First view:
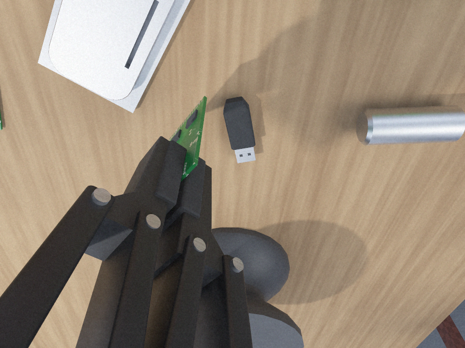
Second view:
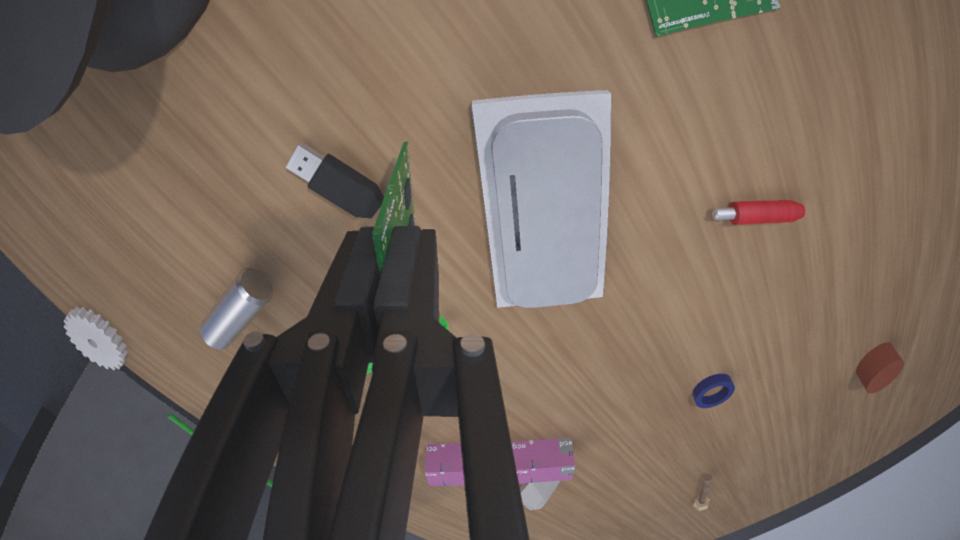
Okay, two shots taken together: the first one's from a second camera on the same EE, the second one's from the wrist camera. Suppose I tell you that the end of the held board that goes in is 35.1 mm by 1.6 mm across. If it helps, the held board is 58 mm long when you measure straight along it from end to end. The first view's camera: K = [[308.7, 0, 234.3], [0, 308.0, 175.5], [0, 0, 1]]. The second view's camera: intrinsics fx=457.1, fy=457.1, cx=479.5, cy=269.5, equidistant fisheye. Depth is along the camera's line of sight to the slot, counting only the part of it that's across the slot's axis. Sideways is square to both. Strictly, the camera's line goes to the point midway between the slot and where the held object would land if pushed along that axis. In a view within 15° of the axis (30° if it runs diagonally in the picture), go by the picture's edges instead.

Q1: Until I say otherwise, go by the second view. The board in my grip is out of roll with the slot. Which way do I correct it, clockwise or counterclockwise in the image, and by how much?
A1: Counterclockwise, by 6.4°.
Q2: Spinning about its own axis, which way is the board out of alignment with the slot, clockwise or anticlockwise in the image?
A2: It's out clockwise.
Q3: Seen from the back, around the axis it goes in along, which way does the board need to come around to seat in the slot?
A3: Counterclockwise
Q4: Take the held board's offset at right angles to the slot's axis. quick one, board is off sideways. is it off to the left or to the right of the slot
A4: to the left
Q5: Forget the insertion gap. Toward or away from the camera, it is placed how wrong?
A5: Too much toward the camera
